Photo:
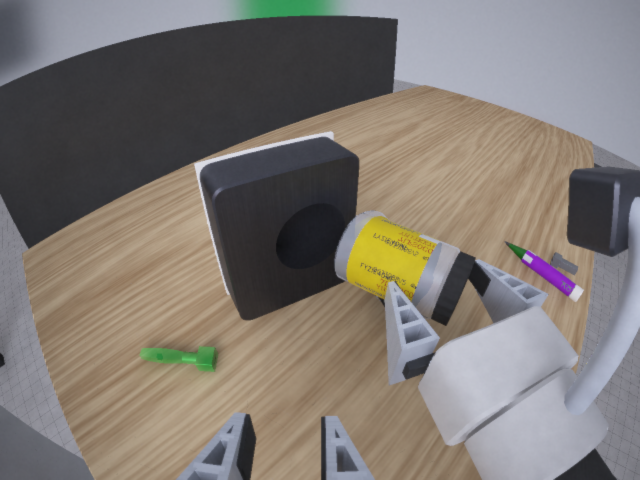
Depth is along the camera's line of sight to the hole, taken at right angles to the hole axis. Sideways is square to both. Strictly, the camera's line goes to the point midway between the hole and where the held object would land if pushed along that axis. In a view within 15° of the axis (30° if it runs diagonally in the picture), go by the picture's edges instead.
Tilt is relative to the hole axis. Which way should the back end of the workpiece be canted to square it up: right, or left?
It should be canted left.
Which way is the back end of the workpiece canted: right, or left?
It's canted right.
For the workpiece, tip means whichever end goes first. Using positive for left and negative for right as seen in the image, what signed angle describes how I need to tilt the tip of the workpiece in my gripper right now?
-20.8°
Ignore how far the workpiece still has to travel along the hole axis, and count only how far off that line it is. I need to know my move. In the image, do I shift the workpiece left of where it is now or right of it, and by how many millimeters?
Left of it, 20.0 mm
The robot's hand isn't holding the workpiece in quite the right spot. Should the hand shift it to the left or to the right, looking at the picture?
It should shift it to the left.
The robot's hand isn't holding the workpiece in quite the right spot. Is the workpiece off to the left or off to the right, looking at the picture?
It's off to the right.
